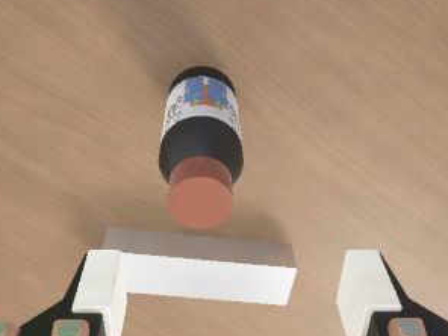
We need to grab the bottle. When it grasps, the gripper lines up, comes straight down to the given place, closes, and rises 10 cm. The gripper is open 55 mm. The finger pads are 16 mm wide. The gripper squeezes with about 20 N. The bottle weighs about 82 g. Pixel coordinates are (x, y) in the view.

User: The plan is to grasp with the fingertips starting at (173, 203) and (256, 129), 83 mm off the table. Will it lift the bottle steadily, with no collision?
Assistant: Yes.
